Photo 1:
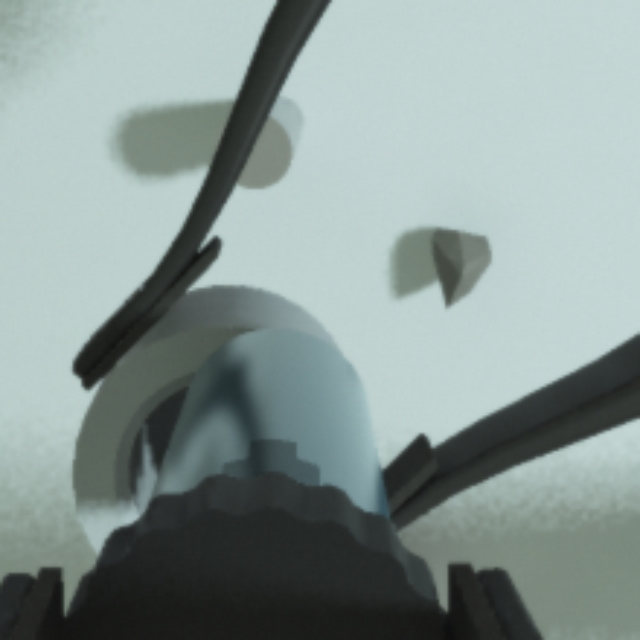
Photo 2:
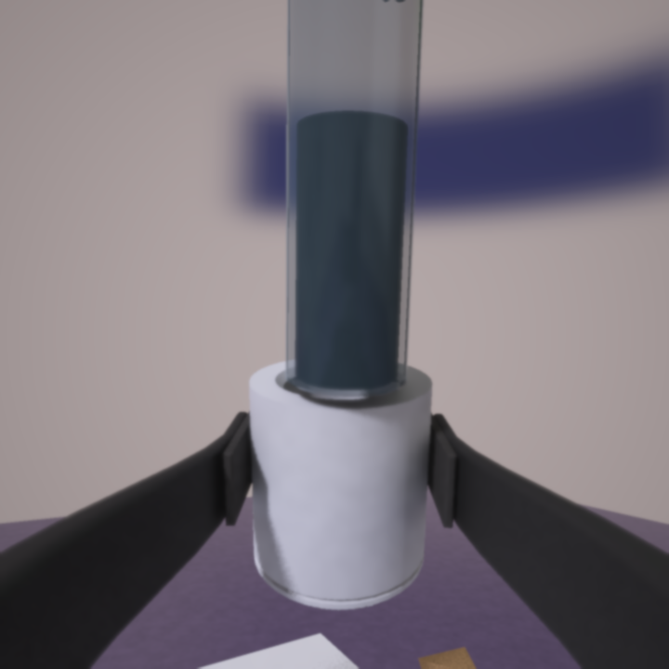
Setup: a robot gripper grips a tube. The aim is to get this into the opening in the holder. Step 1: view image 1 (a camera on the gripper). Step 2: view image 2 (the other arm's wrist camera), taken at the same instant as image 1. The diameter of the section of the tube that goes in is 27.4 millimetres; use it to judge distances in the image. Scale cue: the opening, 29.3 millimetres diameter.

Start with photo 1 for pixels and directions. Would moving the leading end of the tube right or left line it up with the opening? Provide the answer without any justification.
Left
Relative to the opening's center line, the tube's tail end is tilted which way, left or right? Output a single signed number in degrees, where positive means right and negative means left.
-2
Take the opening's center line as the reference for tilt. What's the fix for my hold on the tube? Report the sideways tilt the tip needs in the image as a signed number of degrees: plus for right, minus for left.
-2°
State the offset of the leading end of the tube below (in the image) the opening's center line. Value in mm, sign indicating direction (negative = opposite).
-9.7
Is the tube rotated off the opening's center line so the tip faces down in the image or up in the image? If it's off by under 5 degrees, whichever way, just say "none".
none
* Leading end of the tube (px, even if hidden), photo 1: (276, 418)
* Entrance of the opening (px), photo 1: (225, 477)
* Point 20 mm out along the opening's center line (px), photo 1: (222, 514)
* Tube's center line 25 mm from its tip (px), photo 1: (273, 464)
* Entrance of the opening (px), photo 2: (340, 377)
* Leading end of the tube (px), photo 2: (346, 381)
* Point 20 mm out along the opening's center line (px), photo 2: (341, 299)
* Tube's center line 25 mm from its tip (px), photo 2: (348, 270)
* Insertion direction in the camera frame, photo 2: [-0.01, 0.98, 0.19]
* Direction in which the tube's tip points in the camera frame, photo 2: [-0.02, 0.99, 0.15]
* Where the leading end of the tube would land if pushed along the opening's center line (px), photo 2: (345, 393)
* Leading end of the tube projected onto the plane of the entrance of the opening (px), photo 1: (276, 414)
